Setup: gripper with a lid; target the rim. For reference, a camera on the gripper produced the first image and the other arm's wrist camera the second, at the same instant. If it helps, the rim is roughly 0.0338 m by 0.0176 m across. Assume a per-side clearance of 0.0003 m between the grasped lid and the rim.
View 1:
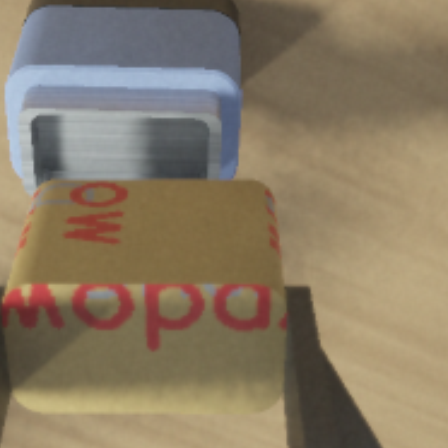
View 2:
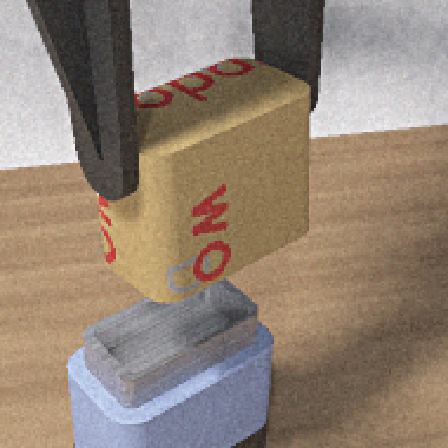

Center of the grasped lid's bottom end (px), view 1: [154, 239]
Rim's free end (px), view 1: [120, 157]
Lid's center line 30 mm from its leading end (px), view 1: [145, 350]
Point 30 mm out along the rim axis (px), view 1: [107, 263]
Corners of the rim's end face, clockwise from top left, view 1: [16, 107], [222, 113], [218, 203], [24, 198]
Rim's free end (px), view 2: [172, 321]
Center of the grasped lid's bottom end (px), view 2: [208, 244]
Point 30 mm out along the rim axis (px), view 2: [171, 202]
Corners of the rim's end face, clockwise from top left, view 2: [77, 332], [211, 266], [264, 310], [126, 384]
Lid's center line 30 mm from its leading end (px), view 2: [201, 104]
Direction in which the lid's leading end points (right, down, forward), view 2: [0.03, 0.84, 0.55]
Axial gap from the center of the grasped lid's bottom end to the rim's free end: 19.0 mm
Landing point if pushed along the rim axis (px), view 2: [207, 316]
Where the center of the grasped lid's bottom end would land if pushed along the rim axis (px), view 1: [159, 174]
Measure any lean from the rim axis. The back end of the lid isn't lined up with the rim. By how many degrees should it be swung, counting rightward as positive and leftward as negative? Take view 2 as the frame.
+3°
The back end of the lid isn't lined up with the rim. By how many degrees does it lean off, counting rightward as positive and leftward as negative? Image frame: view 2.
-3°
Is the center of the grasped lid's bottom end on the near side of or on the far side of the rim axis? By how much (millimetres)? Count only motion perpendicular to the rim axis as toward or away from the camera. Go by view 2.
Far side, 1.4 mm
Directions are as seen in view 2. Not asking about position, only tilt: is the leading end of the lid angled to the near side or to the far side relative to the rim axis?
Near side
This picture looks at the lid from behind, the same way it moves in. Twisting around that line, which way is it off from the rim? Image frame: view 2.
Counterclockwise.
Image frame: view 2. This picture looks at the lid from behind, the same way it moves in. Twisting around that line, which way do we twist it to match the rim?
Clockwise.
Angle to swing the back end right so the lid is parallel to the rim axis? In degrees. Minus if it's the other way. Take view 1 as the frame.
0
